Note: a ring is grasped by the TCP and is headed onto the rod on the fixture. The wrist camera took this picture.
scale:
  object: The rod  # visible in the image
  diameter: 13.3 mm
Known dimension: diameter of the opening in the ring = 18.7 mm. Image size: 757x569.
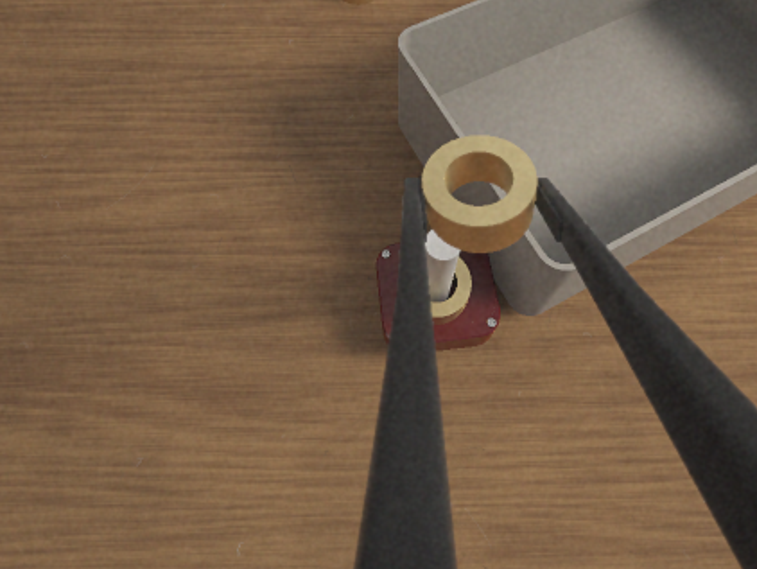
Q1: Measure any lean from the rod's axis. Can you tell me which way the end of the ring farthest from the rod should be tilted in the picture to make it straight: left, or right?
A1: Right
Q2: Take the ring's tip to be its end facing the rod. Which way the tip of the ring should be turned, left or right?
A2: It should be turned to the left.
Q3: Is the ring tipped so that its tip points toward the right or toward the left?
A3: Its tip points toward the right.
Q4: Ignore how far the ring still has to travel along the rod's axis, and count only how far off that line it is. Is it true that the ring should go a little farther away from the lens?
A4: Yes
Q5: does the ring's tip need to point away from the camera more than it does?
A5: yes
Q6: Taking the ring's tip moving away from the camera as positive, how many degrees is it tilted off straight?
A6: -7°
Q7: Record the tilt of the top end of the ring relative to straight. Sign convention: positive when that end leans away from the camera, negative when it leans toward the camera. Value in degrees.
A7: 7°
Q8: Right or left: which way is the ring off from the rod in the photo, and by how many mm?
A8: Right, 9 mm
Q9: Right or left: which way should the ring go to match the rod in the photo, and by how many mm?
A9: Left, 9 mm
